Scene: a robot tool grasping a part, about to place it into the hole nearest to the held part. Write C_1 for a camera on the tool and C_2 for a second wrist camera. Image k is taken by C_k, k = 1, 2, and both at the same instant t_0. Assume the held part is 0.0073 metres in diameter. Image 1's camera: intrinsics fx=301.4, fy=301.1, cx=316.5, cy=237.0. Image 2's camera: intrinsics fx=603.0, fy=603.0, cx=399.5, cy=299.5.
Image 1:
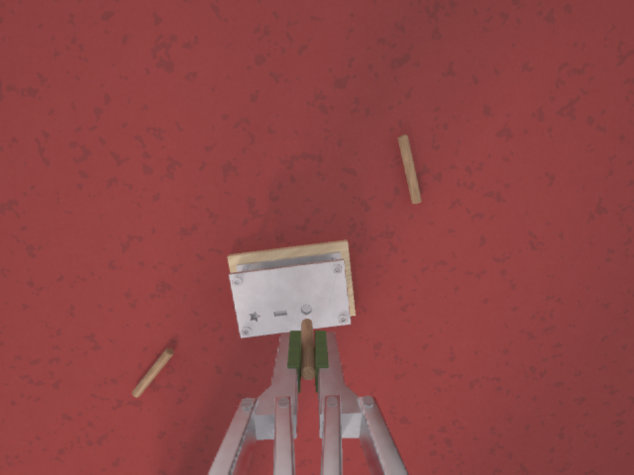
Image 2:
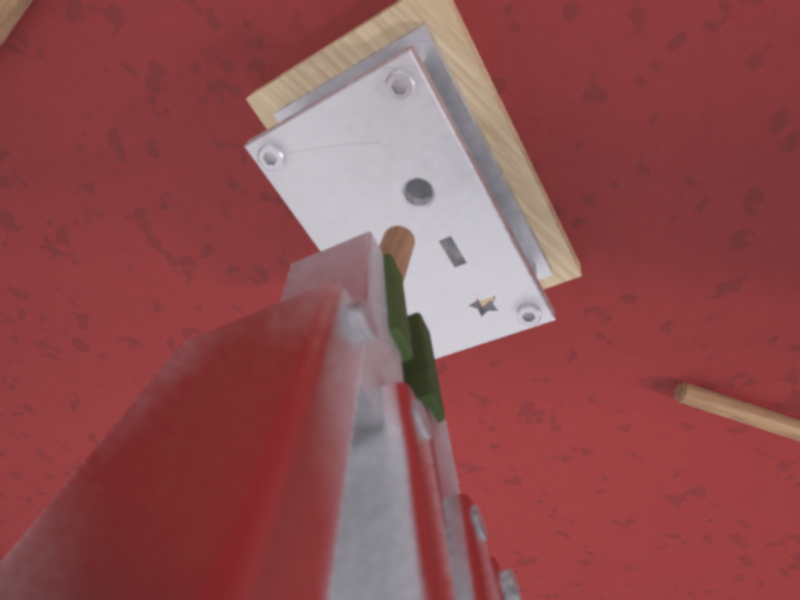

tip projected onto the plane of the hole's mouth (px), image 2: [414, 193]

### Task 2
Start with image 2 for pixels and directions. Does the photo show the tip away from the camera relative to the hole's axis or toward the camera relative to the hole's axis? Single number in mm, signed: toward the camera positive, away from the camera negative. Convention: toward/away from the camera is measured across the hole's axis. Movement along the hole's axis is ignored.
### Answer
-0.3
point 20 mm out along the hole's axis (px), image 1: [306, 322]
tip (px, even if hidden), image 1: [306, 323]
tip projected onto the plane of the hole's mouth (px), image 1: [307, 308]
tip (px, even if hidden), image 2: [399, 238]
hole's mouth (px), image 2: [417, 193]
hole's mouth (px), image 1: [306, 310]
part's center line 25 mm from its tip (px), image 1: [307, 343]

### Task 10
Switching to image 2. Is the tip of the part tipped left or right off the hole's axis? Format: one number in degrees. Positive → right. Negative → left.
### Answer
0
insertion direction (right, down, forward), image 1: [-0.03, -0.19, 0.98]
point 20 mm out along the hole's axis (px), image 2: [405, 233]
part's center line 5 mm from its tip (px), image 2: [395, 249]
